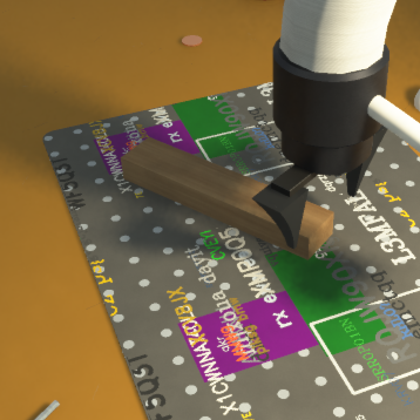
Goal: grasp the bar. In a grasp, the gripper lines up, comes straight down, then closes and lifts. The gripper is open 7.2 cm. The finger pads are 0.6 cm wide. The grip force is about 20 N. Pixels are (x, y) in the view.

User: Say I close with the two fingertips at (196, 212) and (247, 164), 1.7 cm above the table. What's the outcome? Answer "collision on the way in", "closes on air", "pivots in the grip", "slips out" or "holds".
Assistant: holds
